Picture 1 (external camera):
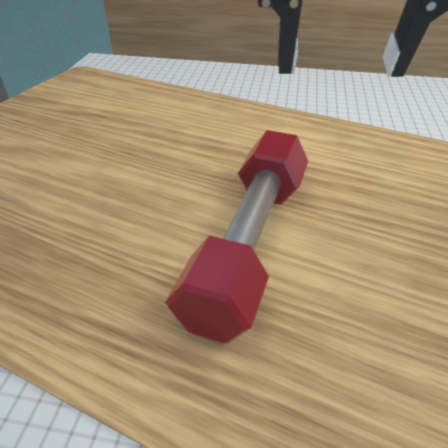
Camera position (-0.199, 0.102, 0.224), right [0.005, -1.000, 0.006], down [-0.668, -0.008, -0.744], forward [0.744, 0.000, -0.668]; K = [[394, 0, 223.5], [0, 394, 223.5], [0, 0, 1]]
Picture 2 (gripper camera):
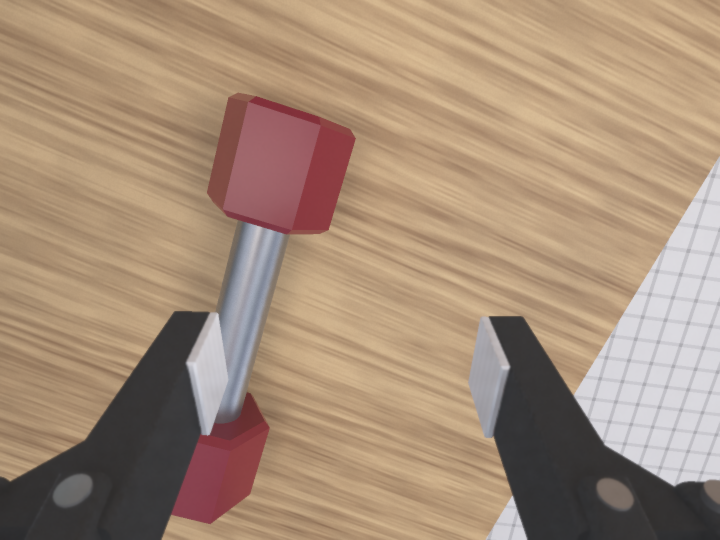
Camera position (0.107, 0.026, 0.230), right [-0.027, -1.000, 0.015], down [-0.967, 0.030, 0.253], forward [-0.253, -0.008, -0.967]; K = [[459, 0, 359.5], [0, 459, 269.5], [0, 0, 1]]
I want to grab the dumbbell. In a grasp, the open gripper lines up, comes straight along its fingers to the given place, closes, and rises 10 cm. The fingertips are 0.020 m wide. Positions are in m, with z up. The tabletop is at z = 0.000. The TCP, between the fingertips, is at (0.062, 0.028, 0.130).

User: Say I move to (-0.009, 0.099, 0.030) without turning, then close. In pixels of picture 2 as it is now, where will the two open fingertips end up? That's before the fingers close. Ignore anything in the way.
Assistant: (147, 400) and (269, 402)

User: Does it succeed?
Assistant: No.
